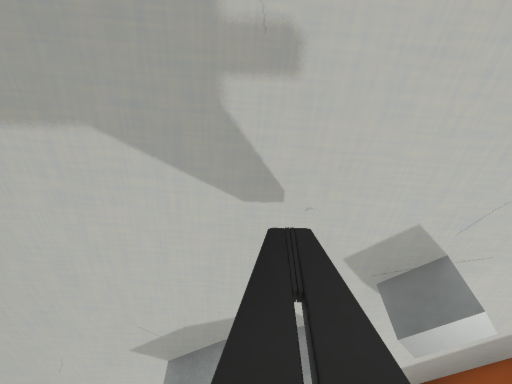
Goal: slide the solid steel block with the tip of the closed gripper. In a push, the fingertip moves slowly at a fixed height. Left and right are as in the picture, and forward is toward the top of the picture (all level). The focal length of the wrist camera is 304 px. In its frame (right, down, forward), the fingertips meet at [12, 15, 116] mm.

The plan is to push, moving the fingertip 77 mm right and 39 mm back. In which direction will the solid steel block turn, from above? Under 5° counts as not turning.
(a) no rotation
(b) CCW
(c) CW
c

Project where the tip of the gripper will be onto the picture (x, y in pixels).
[451, 293]

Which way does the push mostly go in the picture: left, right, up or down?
right

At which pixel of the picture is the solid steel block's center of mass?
[431, 306]

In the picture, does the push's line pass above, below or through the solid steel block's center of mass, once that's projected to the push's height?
Above it
